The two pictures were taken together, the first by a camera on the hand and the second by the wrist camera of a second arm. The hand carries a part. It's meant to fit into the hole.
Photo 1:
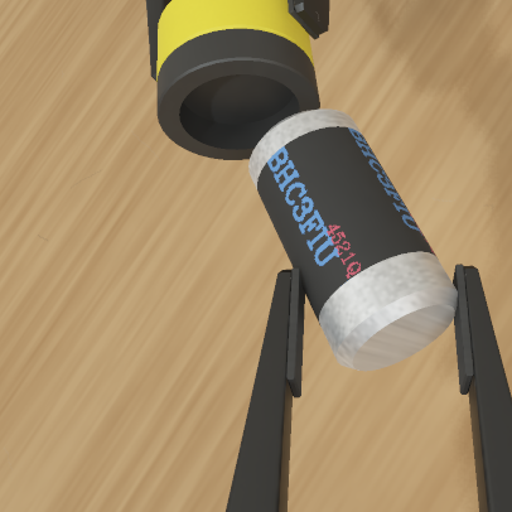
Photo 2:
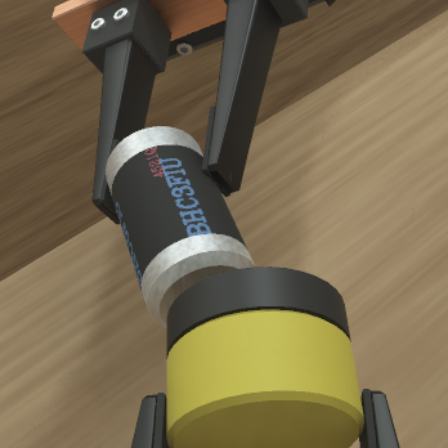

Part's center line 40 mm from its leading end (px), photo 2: [158, 175]

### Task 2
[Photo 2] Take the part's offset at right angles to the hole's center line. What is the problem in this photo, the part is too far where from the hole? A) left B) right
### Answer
A

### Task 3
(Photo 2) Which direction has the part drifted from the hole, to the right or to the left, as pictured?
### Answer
It has drifted to the left.

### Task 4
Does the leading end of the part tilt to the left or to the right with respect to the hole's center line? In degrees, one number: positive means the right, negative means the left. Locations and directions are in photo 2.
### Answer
15.0

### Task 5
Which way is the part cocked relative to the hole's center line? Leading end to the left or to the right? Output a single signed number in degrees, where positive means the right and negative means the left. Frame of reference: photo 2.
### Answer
15.0
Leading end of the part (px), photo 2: [206, 300]
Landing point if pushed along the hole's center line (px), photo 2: [208, 338]

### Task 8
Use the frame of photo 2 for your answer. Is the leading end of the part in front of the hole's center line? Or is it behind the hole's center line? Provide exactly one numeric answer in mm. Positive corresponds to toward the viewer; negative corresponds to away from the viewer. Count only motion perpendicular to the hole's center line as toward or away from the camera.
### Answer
-6
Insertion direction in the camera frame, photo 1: [-0.16, -0.79, 0.59]
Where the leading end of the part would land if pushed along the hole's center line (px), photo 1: [295, 110]
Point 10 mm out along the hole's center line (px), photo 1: [243, 153]

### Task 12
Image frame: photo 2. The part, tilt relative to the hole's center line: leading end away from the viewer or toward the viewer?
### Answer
Toward
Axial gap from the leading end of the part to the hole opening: 9 mm
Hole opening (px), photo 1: [240, 114]
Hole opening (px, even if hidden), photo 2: [256, 317]
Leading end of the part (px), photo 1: [300, 143]

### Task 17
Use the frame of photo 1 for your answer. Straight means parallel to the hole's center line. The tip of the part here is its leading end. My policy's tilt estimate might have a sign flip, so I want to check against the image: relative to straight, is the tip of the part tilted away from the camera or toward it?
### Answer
The tip is tilted away from the camera.

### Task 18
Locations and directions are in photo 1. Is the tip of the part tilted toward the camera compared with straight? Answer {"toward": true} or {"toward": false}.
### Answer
{"toward": false}
